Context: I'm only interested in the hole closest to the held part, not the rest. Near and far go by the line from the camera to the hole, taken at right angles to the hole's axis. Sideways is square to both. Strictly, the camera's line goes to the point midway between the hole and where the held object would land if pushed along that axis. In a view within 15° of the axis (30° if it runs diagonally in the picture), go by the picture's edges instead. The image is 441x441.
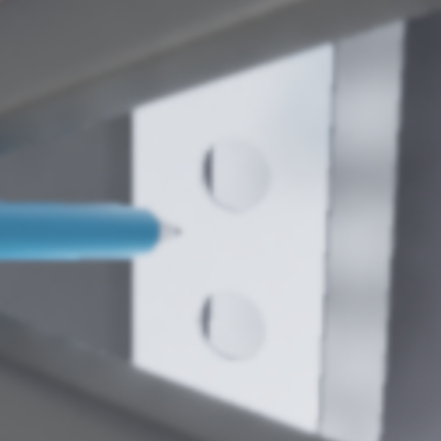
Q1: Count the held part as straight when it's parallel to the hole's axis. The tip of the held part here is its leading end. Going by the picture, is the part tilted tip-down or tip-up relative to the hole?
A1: tip-down
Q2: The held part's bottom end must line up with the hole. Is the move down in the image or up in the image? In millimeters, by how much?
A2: up, 4.6 mm
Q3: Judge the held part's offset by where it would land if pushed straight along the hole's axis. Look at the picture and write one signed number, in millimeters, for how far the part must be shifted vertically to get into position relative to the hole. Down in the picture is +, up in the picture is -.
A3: -4.6 mm
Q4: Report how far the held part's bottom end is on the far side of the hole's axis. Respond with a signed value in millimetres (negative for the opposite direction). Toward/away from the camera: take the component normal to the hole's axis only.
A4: 3.0
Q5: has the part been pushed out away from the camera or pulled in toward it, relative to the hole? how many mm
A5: pushed out away from the camera, 3.0 mm
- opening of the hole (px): [234, 174]
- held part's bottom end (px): [179, 231]
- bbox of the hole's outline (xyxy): [198, 137, 270, 212]
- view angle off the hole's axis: 28 degrees
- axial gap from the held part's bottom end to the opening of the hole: 18.8 mm
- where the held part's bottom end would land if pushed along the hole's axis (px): [231, 205]
